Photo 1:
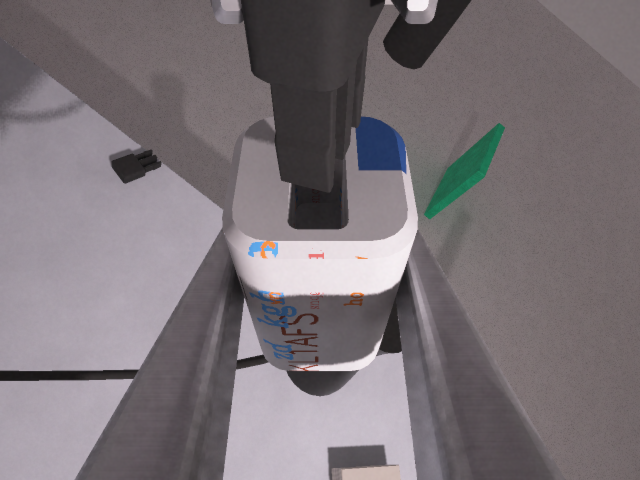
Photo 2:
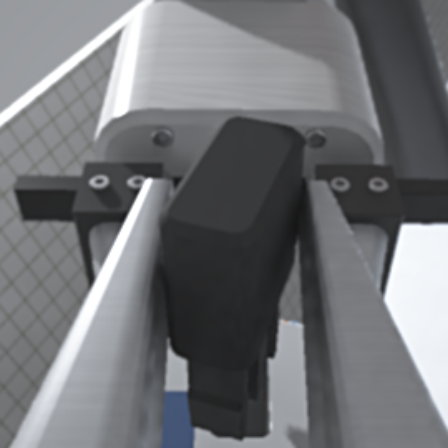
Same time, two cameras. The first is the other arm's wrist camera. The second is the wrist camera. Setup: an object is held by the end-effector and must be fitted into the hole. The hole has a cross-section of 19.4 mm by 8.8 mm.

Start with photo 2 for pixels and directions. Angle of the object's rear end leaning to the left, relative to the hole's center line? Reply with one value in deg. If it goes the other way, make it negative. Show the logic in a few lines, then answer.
Tip at (235, 386)
30 mm back along its center line: (236, 225)
If it were straight, that would be at (236, 225)
The difference has a component of 0.0 px to the right
At about 8.79 px/mm, that's 0.0 / 8.79 = 0.0 mm
Its rear end leans asin(0.0 / 30) = 0° that way
Answer: 0

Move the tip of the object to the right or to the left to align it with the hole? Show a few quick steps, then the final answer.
Tip at (235, 386), hole at (240, 380)
Gap along the axis ≈ 3.1 mm
Pushed straight in, it lands at (235, 399)
Its miss has a component of 4.7 px to the left
Scale that way ≈ 6.79 px/mm
Offset = 4.7 / 6.79 = 0.7 mm
Answer: Right

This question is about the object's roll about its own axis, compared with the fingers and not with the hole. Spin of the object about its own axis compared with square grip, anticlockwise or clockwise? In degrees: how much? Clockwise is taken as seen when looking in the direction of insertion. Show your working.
Across its tip, its midline runs from (210, 379) to (261, 393)
Square in the fingers, that would run from (209, 386) to (262, 386)
So it's rolled about 19° clockwise
Answer: Clockwise, 19°

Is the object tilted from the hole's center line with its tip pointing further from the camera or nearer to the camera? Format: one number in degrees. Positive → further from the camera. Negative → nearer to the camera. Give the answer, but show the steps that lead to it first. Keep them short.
Tip at (235, 386)
30 mm back along its center line: (236, 225)
If it were straight, that would be at (236, 225)
The difference has a component of 0.0 px further from the camera
At about 5.7 px/mm, that's 0.0 / 5.7 = 0.0 mm
Its rear end leans asin(0.0 / 30) = 0° that way
Answer: 0

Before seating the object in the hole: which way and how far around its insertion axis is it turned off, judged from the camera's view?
clockwise 19°

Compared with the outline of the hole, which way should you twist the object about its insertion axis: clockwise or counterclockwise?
Twist it counterclockwise.

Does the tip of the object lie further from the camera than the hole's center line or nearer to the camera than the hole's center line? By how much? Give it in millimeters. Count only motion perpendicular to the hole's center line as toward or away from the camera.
Nearer, 3.3 mm

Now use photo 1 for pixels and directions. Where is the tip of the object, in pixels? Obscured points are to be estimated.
(322, 149)

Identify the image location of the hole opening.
(318, 179)

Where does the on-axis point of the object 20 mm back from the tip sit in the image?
(323, 15)

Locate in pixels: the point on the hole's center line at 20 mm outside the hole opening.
(317, 57)

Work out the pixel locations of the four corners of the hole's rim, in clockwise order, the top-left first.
(292, 136), (344, 136), (349, 229), (286, 229)

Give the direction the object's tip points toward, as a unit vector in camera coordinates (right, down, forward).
[0.00, 0.58, 0.82]

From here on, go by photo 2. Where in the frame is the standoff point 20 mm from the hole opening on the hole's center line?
(241, 286)

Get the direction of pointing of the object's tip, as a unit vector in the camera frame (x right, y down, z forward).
[-0.02, 0.76, 0.65]

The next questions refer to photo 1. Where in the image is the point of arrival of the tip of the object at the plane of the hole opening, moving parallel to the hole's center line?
(322, 164)

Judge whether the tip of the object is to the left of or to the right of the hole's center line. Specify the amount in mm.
Right, 0.7 mm

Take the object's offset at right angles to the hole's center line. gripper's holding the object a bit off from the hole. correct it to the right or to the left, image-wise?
to the left
